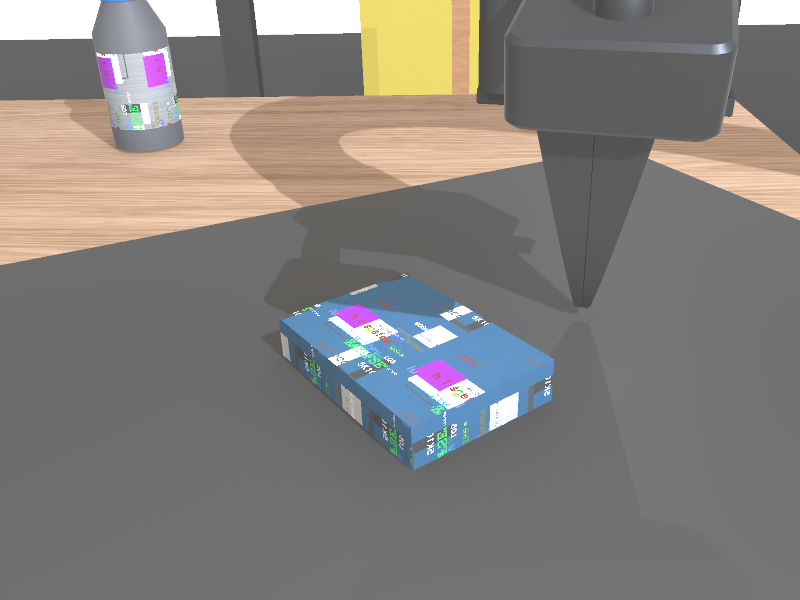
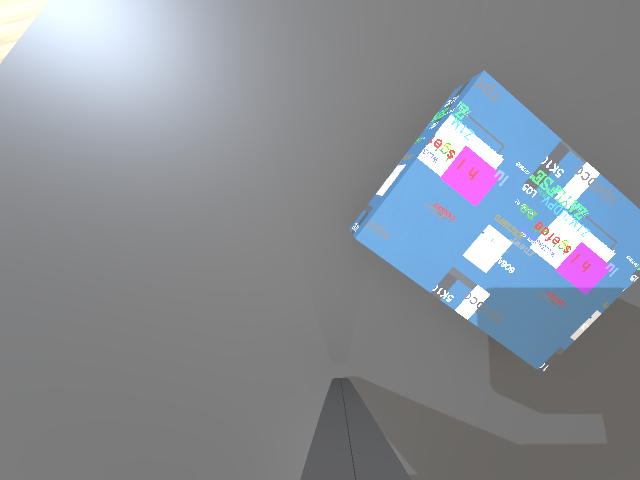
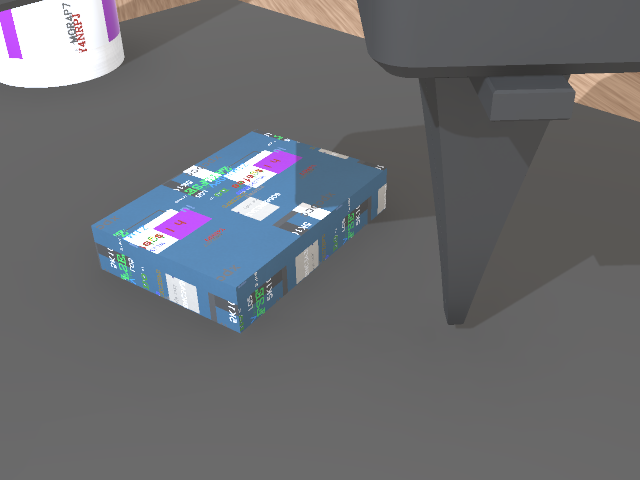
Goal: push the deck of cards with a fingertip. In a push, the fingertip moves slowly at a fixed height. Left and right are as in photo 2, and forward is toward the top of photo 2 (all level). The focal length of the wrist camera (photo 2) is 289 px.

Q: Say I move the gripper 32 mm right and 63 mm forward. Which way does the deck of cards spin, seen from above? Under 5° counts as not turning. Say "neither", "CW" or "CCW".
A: CW

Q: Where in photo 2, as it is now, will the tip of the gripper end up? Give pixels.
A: (433, 227)

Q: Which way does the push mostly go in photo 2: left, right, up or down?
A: up

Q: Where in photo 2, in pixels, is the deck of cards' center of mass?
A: (500, 234)

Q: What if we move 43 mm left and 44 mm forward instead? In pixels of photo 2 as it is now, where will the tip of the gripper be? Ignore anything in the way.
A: (224, 278)

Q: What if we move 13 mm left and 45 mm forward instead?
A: (306, 275)

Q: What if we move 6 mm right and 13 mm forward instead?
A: (355, 352)
